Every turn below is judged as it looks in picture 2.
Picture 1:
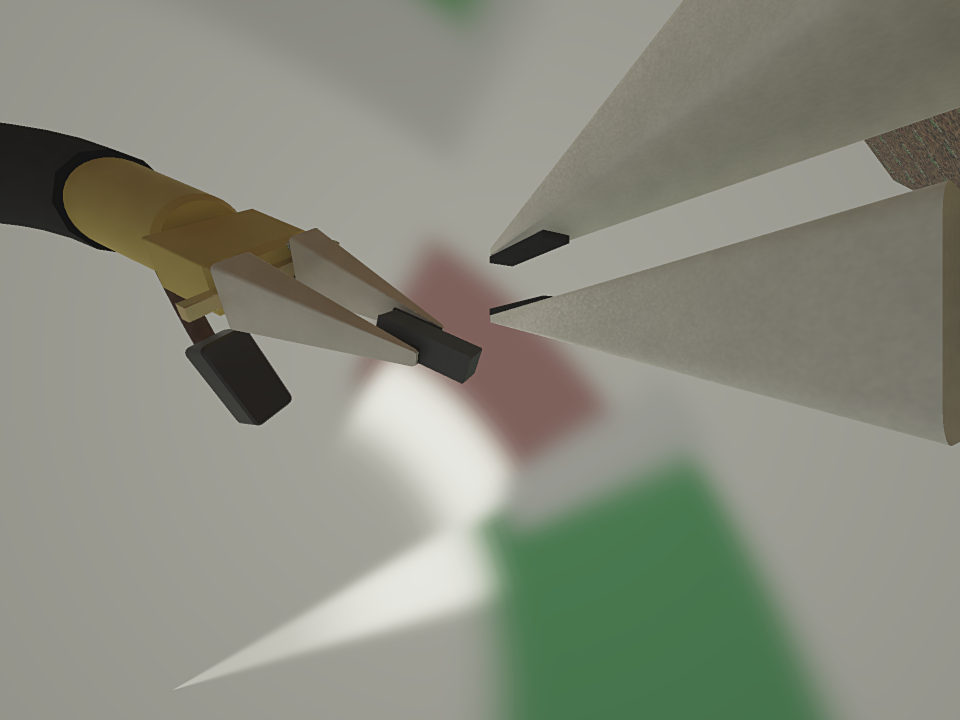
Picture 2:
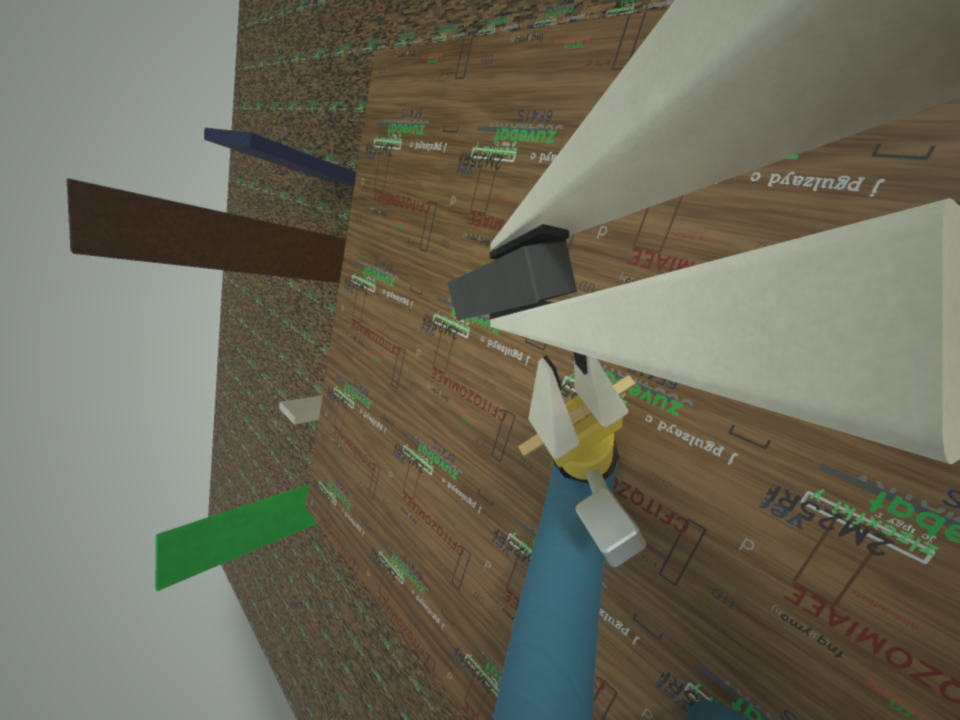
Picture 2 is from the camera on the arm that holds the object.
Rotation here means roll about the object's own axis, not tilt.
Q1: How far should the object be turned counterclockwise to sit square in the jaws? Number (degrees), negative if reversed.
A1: -17
